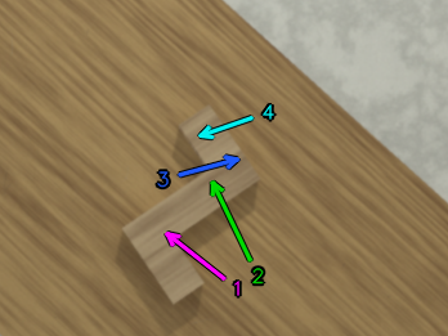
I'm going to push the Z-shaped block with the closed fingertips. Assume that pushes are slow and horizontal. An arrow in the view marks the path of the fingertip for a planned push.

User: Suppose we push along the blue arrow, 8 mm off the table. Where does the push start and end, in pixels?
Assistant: From (180, 174) to (236, 159)

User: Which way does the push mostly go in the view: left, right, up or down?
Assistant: right

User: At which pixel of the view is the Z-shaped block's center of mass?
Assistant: (191, 203)

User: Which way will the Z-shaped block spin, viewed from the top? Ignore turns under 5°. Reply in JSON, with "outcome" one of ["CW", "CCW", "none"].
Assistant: {"outcome": "CW"}
